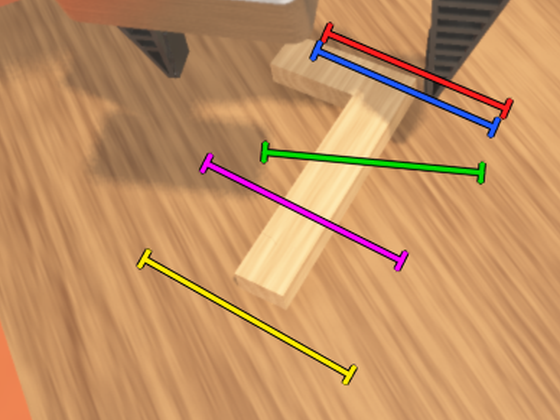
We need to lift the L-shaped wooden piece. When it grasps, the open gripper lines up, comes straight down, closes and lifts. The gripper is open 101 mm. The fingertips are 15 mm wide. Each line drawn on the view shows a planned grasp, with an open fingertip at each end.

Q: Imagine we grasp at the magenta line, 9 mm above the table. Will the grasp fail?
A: No.
